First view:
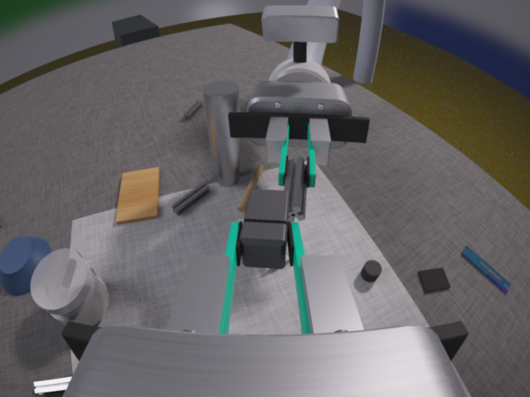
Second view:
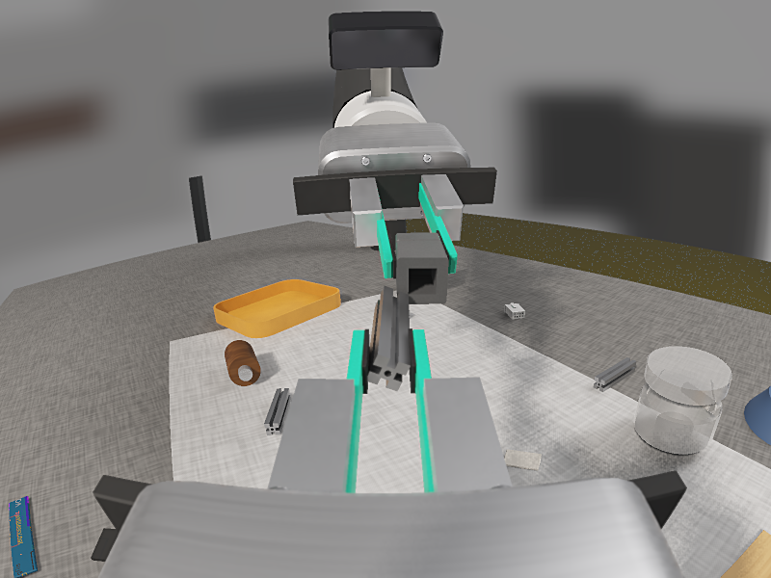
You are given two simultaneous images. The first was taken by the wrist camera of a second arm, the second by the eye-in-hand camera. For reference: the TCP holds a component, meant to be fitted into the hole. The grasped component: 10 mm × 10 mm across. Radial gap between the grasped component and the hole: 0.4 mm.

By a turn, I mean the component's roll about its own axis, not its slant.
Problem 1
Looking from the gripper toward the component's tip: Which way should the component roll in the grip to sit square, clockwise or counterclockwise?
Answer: Counterclockwise

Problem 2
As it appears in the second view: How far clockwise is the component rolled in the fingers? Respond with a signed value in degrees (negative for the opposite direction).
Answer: 22

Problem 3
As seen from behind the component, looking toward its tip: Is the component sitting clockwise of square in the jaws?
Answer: Yes
